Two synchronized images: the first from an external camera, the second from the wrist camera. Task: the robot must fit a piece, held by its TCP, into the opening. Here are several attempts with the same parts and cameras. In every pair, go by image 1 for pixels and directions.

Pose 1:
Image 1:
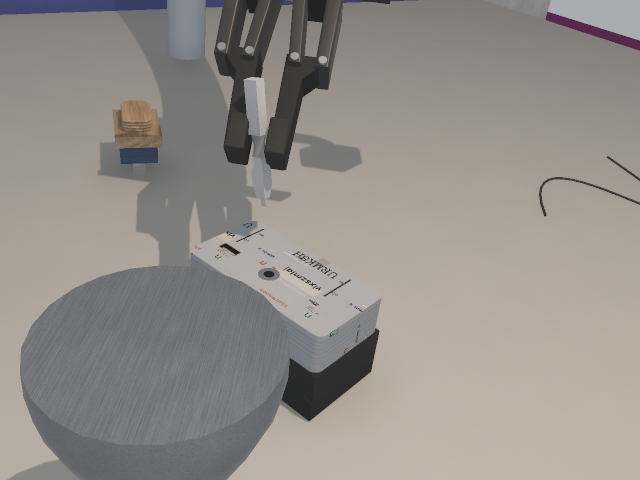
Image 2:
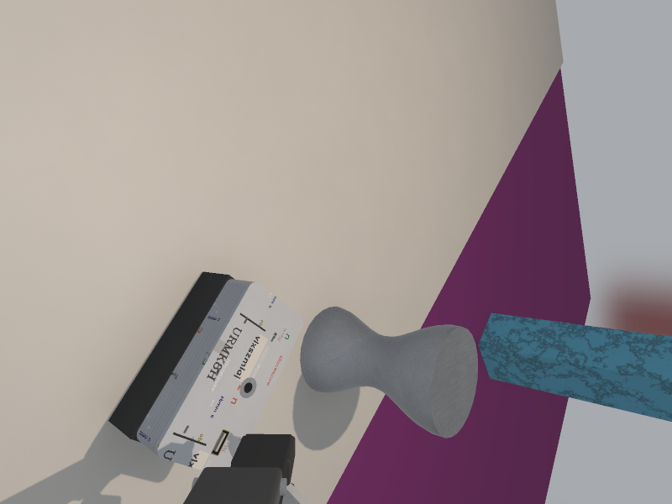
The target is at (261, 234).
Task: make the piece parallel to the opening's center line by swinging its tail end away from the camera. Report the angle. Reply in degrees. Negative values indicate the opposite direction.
-7

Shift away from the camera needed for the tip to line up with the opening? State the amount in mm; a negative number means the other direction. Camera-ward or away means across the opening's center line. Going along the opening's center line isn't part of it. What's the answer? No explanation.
9

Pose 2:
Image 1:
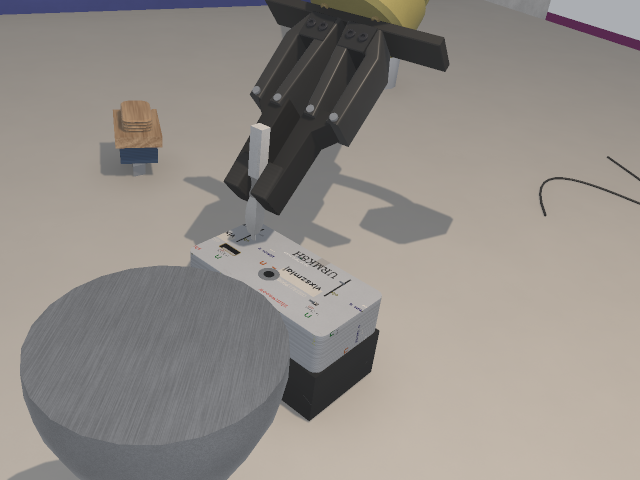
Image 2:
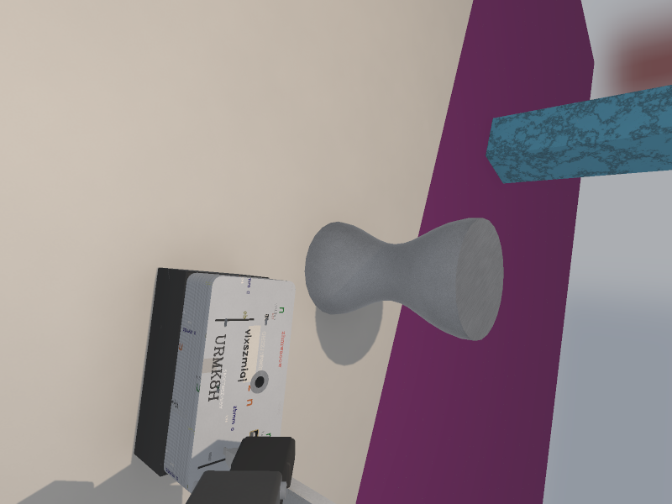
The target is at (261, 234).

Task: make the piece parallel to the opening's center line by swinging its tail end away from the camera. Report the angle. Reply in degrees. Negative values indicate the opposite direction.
0

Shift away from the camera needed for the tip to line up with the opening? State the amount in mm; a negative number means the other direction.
6

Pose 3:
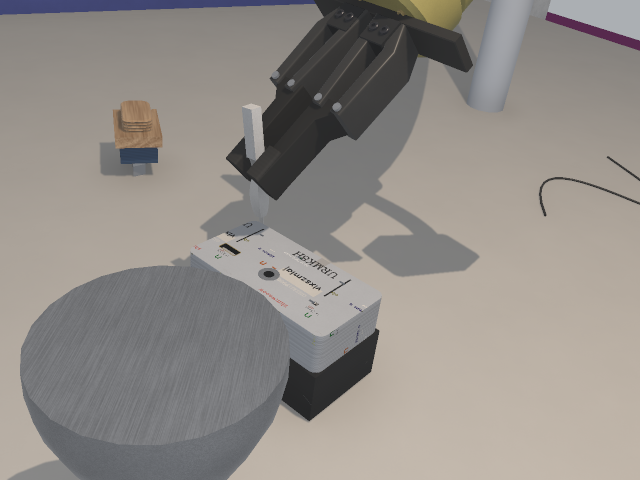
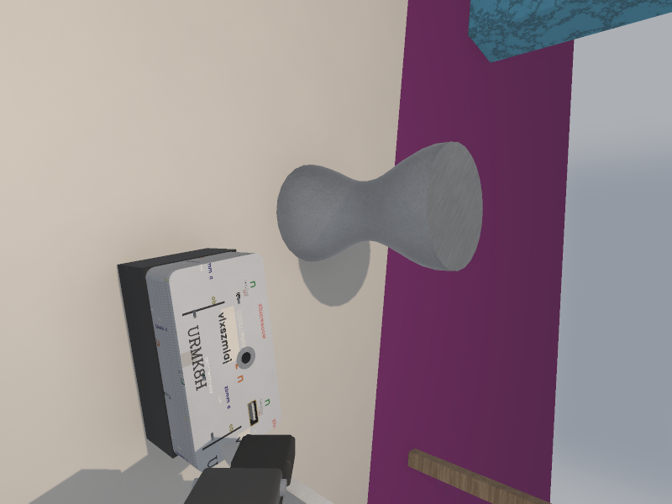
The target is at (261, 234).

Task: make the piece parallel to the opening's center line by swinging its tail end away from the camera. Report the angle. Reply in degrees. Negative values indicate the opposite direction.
-2

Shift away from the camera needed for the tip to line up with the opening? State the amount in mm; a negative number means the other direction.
-1
